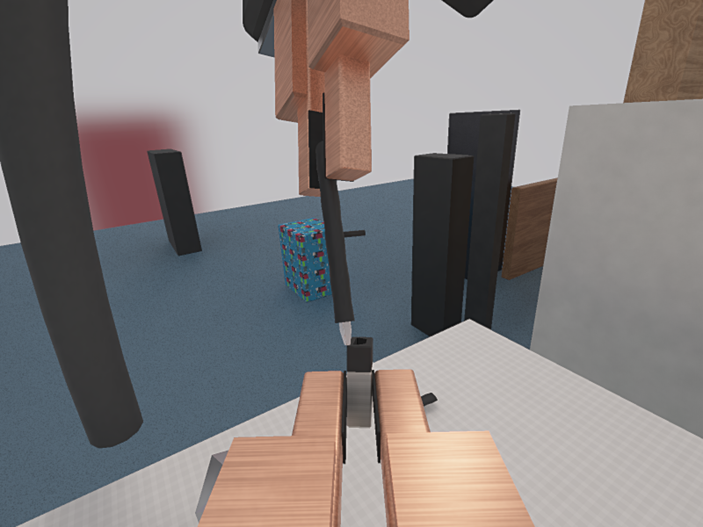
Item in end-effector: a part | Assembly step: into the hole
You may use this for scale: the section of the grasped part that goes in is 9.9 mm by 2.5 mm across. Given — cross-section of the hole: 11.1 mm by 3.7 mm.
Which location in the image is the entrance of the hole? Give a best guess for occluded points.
(360, 341)
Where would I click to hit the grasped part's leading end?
(347, 344)
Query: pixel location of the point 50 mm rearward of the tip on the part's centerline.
(327, 181)
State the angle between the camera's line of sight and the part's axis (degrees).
86 degrees
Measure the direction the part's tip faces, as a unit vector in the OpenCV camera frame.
[0.12, 0.98, -0.15]
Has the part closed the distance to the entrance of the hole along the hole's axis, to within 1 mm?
Yes
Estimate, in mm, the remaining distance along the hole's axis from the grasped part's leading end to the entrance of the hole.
0.6 mm
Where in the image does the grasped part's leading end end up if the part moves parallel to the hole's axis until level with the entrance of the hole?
(347, 346)
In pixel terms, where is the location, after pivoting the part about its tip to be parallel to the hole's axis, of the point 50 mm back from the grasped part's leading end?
(347, 172)
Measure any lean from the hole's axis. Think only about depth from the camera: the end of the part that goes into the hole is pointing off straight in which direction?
Toward the camera
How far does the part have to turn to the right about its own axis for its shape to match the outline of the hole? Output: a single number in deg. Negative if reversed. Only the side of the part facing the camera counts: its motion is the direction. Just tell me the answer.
-14
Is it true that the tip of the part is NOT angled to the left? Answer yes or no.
yes
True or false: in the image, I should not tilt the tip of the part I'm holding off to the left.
False
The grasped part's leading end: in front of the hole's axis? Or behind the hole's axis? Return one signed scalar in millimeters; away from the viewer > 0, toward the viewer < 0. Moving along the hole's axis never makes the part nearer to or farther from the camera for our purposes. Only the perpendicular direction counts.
-7.8
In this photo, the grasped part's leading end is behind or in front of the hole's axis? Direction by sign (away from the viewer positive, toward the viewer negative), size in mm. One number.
-7.8
